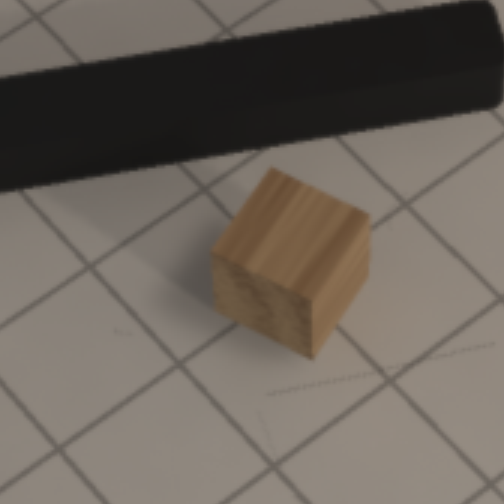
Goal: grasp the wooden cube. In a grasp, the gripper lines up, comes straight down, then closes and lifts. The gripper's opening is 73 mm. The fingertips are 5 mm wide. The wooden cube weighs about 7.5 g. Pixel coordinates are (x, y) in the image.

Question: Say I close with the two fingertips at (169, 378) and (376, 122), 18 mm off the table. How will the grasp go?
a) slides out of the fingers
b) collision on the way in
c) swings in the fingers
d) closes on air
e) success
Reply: e
